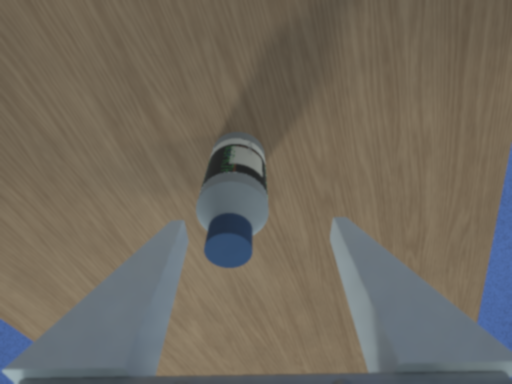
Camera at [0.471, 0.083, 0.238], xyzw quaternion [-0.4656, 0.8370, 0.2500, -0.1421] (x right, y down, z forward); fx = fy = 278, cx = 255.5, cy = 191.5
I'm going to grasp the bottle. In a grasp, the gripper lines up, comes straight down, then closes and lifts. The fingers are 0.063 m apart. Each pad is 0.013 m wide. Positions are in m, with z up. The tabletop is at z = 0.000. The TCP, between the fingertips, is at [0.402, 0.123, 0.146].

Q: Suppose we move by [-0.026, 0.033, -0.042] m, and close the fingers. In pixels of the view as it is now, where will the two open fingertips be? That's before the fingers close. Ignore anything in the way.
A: [185, 233] and [284, 231]

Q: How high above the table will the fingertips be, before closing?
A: 0.104 m

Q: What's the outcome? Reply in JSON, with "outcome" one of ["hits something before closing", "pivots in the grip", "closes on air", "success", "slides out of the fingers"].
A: {"outcome": "success"}
